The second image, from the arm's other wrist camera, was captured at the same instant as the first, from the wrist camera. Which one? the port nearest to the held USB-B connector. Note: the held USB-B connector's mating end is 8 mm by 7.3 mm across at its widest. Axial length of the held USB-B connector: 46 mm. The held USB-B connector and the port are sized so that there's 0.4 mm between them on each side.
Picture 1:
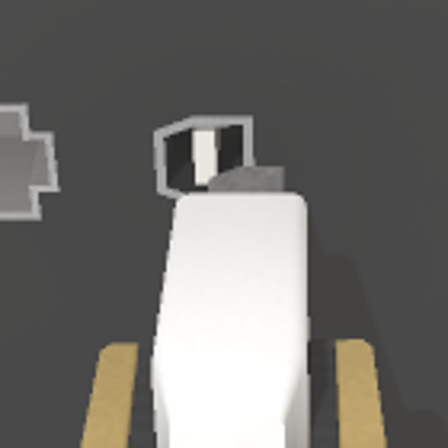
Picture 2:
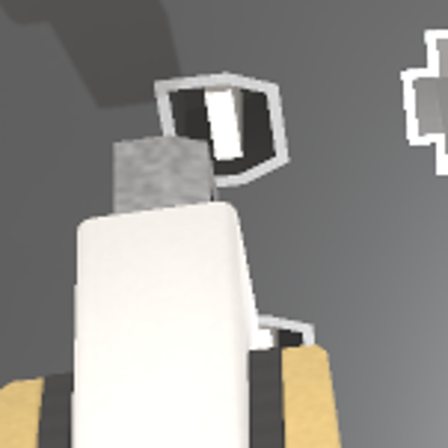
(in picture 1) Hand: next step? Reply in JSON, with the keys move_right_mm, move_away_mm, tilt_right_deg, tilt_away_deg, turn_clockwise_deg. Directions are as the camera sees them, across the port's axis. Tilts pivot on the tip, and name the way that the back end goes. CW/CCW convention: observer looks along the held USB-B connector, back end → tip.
{"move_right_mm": -4.5, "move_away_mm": -0.3, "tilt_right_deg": 1, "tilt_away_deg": 8, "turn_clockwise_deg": 1}
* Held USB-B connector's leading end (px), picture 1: (247,202)
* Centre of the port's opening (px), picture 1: (204,162)
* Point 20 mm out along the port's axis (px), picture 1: (197,279)
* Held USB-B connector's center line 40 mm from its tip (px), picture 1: (231,426)
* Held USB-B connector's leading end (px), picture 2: (168,173)
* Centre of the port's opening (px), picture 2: (223,130)
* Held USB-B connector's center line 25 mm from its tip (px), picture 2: (172,396)
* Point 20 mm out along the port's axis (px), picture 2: (223,267)
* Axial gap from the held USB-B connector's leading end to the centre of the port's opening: 7 mm
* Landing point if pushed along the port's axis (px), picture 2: (170,131)
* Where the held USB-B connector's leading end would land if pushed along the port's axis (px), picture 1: (248,166)
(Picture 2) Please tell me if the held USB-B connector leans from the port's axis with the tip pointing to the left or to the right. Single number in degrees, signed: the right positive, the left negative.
-2.0
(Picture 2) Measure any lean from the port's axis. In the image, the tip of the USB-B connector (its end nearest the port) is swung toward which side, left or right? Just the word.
left
